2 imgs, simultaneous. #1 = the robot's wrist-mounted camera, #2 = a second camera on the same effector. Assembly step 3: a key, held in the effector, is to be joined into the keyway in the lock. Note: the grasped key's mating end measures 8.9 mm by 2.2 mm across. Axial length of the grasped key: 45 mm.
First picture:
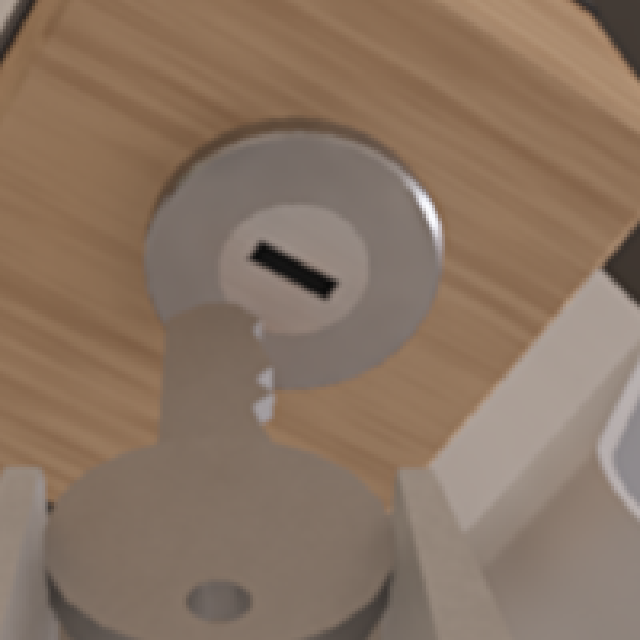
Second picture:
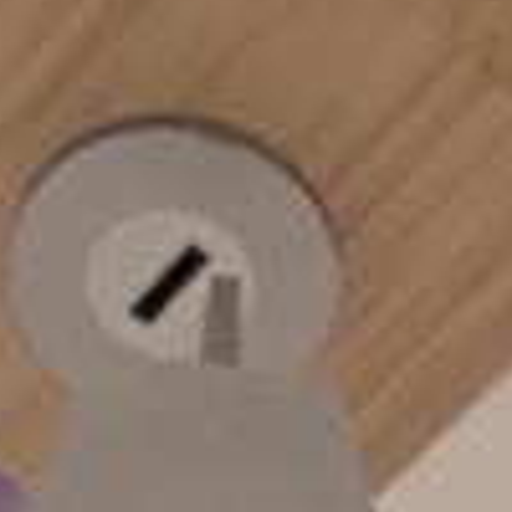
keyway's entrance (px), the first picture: [293, 270]
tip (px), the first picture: [219, 313]
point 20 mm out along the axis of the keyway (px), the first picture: [303, 386]
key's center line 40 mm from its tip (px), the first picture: [218, 616]
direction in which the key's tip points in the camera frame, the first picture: [-0.02, -0.49, 0.87]
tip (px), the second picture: [218, 305]
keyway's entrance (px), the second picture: [169, 284]
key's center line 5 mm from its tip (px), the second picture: [218, 336]
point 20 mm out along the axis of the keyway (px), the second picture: [143, 400]
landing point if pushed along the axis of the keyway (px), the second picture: [234, 220]
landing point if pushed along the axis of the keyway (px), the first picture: [220, 227]
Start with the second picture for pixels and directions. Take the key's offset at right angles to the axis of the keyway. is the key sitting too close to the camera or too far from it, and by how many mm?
too close to the camera, 7.5 mm
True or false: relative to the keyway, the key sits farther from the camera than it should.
False
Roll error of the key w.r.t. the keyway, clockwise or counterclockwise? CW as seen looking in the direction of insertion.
counterclockwise
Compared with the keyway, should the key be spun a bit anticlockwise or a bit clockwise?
clockwise
